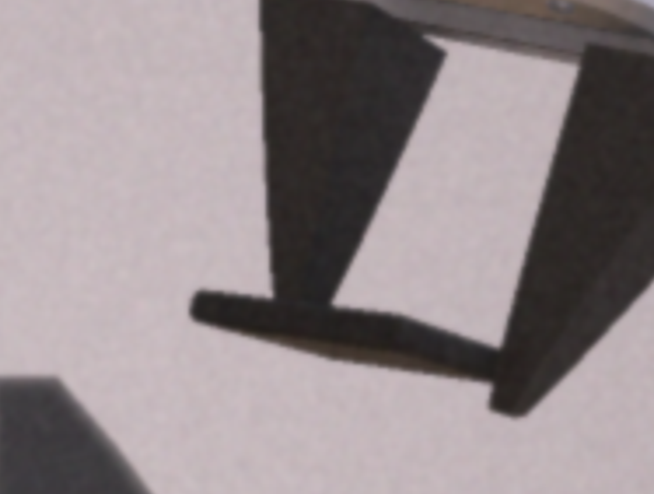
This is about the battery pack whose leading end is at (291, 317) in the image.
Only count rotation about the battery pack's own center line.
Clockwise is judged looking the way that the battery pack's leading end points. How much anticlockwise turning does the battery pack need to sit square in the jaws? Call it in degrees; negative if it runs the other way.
+10
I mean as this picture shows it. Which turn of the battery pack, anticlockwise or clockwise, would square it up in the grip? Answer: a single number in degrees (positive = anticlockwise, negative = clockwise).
-10
